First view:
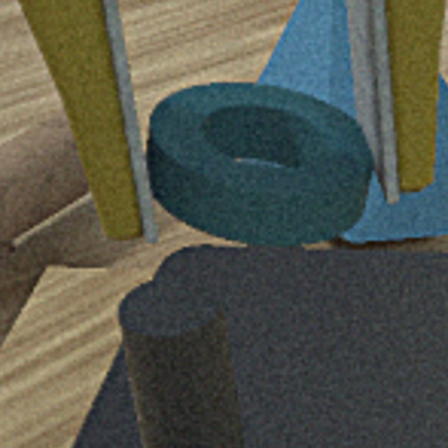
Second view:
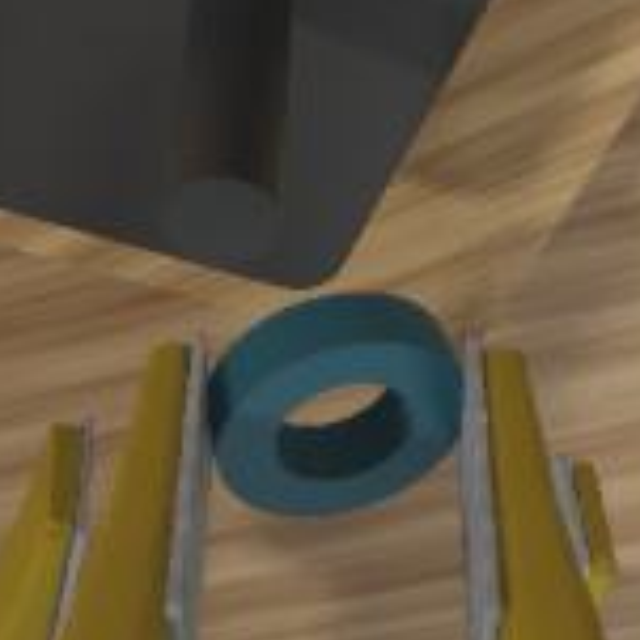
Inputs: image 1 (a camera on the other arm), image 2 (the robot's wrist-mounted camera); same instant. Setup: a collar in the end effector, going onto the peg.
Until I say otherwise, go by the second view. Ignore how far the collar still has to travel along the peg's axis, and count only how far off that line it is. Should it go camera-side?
Yes.

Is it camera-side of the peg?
No.

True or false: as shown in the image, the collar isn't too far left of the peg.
True

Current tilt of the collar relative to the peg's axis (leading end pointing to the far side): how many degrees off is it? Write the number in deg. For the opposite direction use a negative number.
0
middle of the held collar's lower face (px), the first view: [254, 188]
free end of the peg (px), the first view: [170, 305]
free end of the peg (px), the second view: [221, 222]
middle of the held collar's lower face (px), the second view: [327, 378]
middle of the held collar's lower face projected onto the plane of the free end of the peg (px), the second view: [329, 255]
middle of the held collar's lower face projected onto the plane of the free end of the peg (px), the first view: [270, 311]

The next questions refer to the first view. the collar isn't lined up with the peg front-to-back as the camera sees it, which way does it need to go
back, away from the camera

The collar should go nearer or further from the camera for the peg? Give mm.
Further, 2.7 mm.
